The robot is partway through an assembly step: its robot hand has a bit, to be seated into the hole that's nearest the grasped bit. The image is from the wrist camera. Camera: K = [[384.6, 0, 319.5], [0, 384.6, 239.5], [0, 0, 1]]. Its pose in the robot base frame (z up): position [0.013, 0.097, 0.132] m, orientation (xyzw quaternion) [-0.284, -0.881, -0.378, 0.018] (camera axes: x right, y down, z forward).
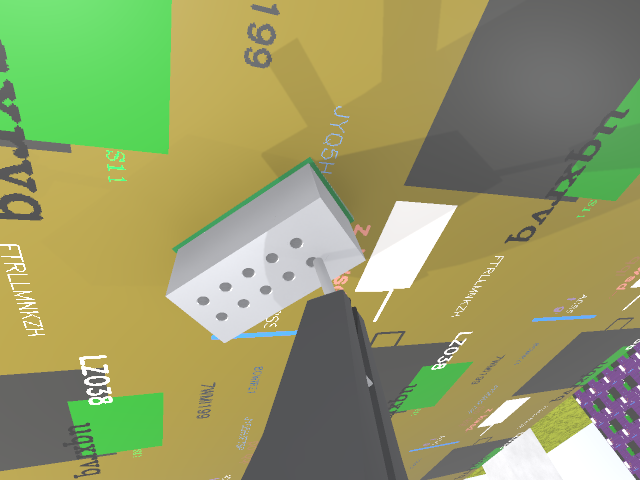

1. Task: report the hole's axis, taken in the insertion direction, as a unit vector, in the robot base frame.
[0.00, 0.19, -0.98]

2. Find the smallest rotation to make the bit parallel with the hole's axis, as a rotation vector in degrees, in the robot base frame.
[0, 4, 1]

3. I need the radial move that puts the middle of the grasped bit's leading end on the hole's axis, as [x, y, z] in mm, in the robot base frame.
[2.3, 0.2, 0.0]

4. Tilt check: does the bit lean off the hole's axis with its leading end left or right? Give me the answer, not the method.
left

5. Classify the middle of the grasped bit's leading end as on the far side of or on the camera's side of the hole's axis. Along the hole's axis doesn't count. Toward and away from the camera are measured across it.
camera's side
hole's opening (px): (312, 262)
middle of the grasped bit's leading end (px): (317, 261)
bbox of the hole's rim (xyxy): [306, 257, 318, 267]
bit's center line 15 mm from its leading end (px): (327, 285)
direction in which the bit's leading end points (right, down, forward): [-0.22, -0.51, 0.83]
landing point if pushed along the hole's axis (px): (317, 258)
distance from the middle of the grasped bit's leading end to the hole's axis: 2 mm
